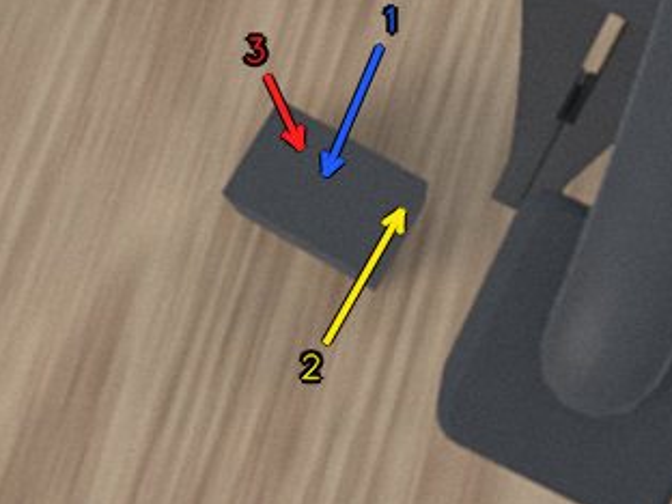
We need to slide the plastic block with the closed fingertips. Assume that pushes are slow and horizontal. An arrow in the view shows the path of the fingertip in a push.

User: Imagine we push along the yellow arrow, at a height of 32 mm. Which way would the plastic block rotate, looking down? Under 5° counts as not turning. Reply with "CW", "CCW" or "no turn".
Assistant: CCW

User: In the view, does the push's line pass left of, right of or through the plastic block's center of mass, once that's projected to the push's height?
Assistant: Right of it

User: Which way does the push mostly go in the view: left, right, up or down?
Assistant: up

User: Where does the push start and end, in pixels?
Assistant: From (326, 341) to (401, 211)
